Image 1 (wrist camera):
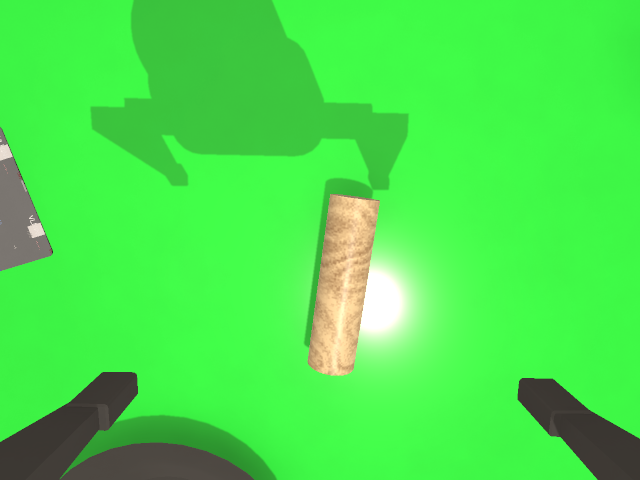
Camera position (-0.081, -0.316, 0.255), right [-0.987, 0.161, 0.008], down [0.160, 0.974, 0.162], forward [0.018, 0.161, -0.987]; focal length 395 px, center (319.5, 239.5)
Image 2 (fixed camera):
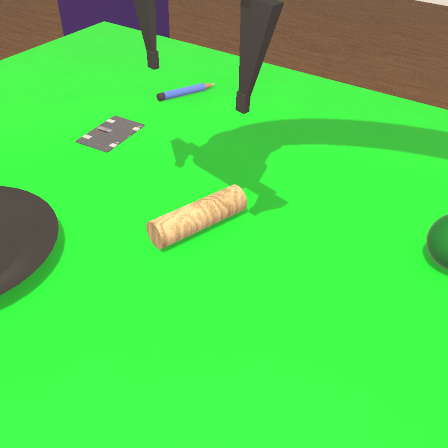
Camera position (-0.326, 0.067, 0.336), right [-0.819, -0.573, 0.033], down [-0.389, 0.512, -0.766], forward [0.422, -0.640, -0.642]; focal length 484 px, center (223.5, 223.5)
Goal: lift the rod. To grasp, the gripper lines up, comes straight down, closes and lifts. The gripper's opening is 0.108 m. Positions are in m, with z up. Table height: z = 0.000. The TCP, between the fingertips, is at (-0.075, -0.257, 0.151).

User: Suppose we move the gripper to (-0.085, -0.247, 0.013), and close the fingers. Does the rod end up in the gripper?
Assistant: Yes.
